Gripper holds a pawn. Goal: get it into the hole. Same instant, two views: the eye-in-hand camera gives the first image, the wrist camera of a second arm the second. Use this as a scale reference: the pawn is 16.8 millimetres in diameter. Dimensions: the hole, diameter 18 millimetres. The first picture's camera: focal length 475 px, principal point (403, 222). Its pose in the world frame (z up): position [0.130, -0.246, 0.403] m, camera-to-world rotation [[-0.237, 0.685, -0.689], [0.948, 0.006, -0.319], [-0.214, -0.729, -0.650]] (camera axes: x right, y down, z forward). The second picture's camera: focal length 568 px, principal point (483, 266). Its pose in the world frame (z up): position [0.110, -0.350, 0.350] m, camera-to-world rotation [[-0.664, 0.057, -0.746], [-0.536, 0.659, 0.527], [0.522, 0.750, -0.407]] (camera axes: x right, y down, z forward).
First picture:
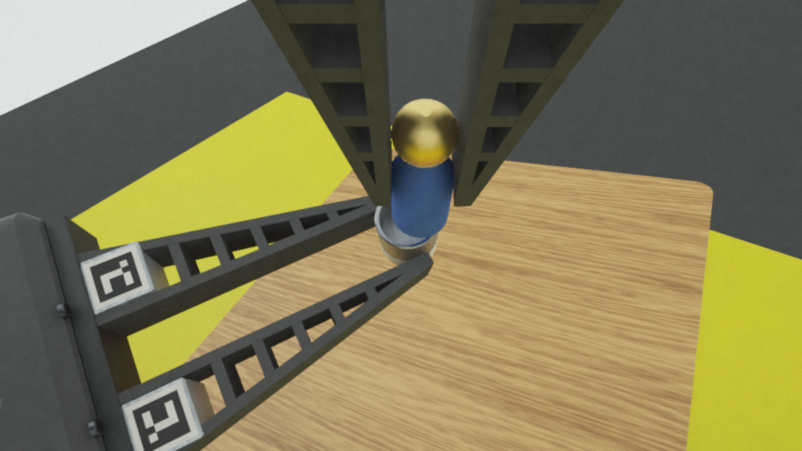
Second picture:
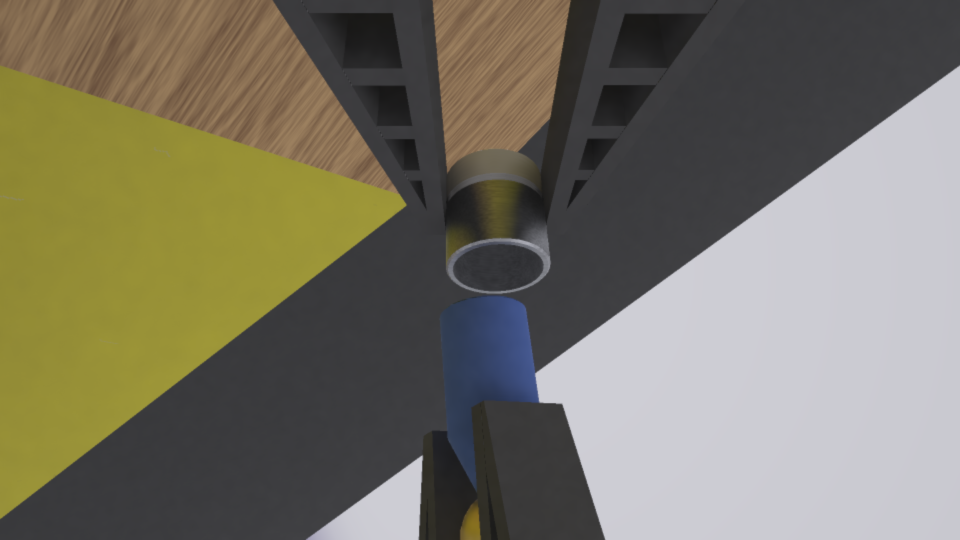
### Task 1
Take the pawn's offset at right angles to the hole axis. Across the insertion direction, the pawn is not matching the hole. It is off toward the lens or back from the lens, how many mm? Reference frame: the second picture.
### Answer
Back from the lens, 3 mm.

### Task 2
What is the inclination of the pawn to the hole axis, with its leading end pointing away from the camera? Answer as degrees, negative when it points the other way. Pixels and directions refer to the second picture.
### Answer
-3.6

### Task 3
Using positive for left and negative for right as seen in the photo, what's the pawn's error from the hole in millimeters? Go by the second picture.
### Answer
+3 mm

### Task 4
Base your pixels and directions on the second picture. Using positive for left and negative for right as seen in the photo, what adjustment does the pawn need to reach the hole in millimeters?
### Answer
-3 mm

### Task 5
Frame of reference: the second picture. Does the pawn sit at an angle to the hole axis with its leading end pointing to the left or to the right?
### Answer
Left

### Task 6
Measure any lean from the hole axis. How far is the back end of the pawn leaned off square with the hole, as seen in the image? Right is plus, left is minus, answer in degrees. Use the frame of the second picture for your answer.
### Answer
3.6°
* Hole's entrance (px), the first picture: (407, 217)
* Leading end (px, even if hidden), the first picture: (420, 212)
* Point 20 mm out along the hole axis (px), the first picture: (405, 191)
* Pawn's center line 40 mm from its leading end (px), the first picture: (424, 132)
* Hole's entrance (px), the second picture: (498, 269)
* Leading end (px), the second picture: (482, 312)
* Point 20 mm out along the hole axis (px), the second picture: (503, 364)
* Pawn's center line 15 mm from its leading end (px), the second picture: (490, 388)
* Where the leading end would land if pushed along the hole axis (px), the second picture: (481, 277)
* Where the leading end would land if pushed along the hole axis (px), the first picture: (420, 222)

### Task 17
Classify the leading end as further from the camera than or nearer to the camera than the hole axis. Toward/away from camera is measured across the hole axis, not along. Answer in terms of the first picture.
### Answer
Nearer

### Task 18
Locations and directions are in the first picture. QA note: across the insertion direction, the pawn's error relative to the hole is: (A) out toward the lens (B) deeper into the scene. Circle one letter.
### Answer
A
